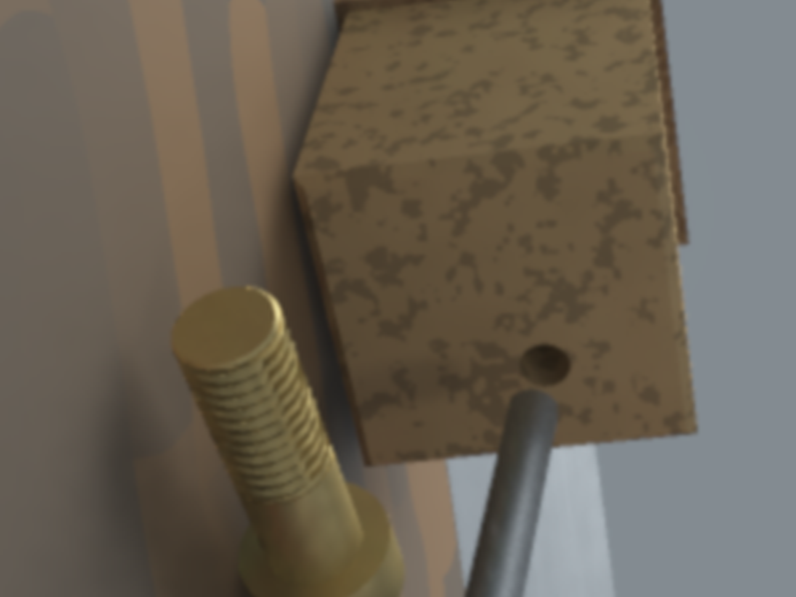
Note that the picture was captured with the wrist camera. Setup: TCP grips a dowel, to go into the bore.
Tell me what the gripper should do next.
Tilt the dowel's tail end 7 deg right and 6 deg toward the camera, pivoting on its tip. Move the dowel 1.2 mm right. Then push it straight in.
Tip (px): (533, 408)
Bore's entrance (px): (544, 365)
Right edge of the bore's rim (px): (570, 366)
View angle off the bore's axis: 35 deg
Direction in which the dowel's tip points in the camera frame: [0.14, -0.57, 0.81]
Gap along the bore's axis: 9.0 mm
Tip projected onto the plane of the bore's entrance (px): (535, 366)
